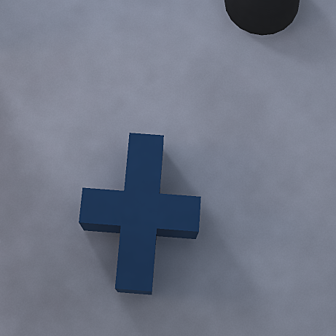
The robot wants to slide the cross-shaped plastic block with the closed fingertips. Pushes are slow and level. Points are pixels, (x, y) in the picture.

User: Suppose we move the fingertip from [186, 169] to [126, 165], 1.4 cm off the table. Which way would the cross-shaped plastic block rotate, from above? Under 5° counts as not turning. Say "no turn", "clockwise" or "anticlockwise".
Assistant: anticlockwise
